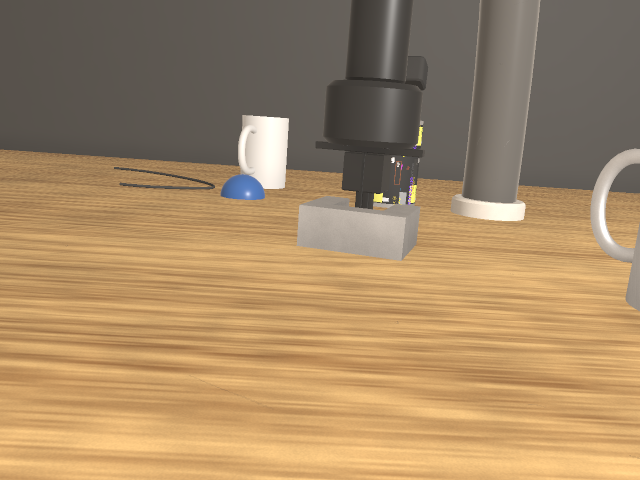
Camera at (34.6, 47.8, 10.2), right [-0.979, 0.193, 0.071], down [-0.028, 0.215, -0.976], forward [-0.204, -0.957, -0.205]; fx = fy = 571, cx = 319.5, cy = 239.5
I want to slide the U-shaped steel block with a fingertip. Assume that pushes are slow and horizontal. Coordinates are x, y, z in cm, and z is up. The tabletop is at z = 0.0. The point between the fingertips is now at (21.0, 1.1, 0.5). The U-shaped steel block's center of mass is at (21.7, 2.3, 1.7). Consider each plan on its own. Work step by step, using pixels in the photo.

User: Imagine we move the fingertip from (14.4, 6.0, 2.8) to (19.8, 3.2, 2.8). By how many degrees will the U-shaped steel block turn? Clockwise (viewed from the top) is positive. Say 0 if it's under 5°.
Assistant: Center of mass: (359, 226)
Path: (460, 225) to (384, 216)
The line of the push goes through the center of mass.
That leaves almost no lever to turn it.
Answer: 0

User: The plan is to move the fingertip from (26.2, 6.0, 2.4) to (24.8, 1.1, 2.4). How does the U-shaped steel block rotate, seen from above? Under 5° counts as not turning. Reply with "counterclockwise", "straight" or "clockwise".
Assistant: Center of mass: (359, 226)
Path: (315, 224) to (320, 213)
Looking along the push, its line passes 3.4 cm left of the center of mass.
Pushing on the left turns it clockwise.
Answer: clockwise

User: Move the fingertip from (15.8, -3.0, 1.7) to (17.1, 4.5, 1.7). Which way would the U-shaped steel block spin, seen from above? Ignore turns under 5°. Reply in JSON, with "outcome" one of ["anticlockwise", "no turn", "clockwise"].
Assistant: Center of mass: (359, 226)
Path: (404, 217) to (419, 233)
Looking along the push, its line passes 4.9 cm left of the center of mass.
Pushing on the left turns it clockwise.
Answer: {"outcome": "clockwise"}

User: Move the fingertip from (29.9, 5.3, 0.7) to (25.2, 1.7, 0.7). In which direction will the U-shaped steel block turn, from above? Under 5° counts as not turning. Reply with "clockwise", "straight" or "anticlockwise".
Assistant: Center of mass: (359, 226)
Path: (264, 243) to (315, 235)
Looking along the push, its line passes 2.7 cm left of the center of mass.
Pushing on the left turns it clockwise.
Answer: clockwise

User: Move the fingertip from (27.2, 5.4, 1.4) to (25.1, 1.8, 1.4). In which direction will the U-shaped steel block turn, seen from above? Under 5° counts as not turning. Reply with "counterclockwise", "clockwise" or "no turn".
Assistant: Center of mass: (359, 226)
Path: (299, 236) to (317, 227)
Looking along the push, its line passes 3.3 cm left of the center of mass.
Pushing on the left turns it clockwise.
Answer: clockwise
